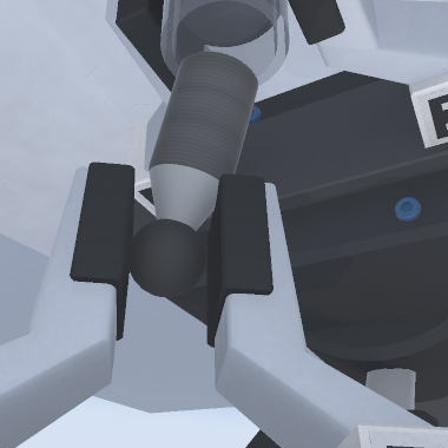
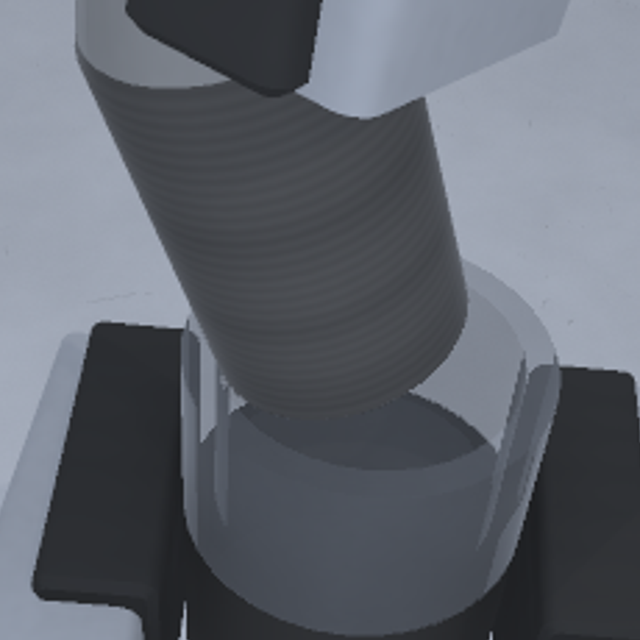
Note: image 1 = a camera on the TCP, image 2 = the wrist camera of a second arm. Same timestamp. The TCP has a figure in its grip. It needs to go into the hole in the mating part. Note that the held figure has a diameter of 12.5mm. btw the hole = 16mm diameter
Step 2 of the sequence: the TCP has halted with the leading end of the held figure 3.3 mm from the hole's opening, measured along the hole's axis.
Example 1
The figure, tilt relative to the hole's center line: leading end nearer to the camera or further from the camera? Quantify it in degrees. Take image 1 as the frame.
13 deg nearer
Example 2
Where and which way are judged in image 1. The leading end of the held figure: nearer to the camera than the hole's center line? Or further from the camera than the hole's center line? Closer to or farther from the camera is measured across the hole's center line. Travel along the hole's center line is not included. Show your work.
Image 1: leading end at (219, 75), hole at (224, 47)
Image 2: leading end at (341, 326), hole at (372, 355)
Let g be the gap along the axis, d the offset away from image 1's camera, and s the offset to the right in image 1
s ≈ -0.7 mm
In image 1 it looks 4.0 mm out along the axis: 0.66 g + 0.75 d = 4.0
In image 2 it looks 1.2 mm out along the axis: 0.74 g - 0.61 d - 0.27 s = 1.2
Solving: g = 3.3 mm, d = 2.4 mm
=> Further
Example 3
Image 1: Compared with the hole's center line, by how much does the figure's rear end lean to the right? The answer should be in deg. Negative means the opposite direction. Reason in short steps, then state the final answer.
Leading end at (219, 75)
30 mm back along its center line: (166, 257)
If it were straight, that would be at (216, 245)
The difference has a component of 51.7 px to the left
At about 7.31 px/mm, that's 51.7 / 7.31 = 7.1 mm
Its rear end leans asin(7.1 / 30) = 14° that way, so its leading end points to the right
=> -14
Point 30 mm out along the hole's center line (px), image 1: (222, 213)
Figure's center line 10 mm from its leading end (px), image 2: (286, 161)
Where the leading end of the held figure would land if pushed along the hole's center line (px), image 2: (336, 376)
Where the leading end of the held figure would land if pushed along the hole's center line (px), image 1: (219, 60)
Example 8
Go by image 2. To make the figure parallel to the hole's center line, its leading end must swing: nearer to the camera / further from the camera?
Nearer
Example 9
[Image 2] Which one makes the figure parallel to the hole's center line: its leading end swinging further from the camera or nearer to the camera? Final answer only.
Nearer
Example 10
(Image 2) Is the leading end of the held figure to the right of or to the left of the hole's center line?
Left
